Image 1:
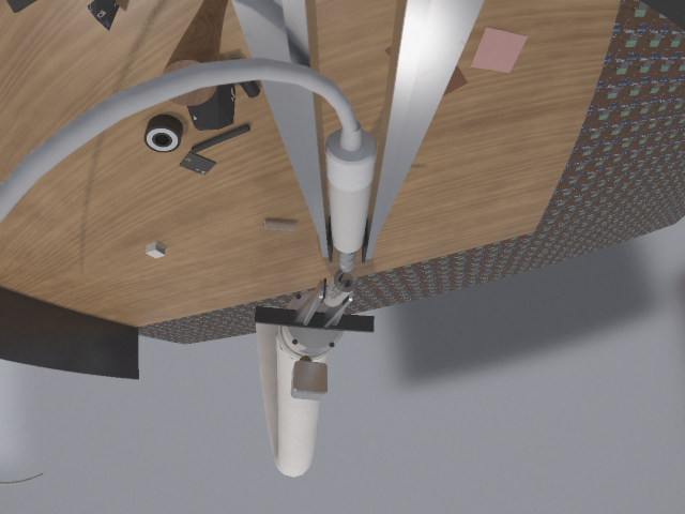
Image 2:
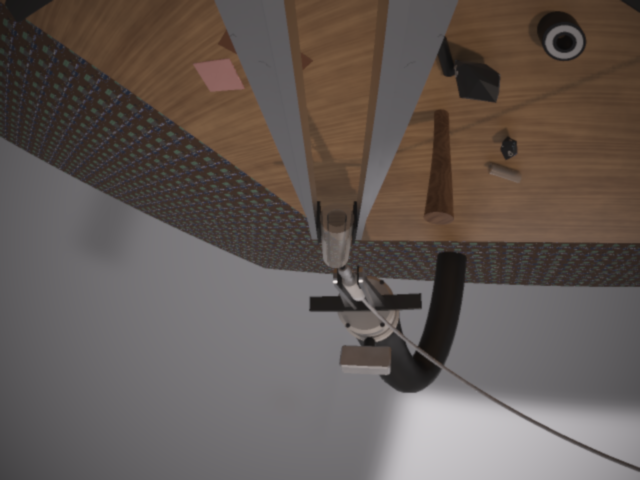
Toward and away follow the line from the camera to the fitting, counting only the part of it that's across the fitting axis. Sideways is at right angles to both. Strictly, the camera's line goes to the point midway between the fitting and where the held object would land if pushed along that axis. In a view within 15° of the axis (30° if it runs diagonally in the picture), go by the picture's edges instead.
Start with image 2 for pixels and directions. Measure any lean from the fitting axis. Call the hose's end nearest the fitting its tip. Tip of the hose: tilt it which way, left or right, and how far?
11° to the right
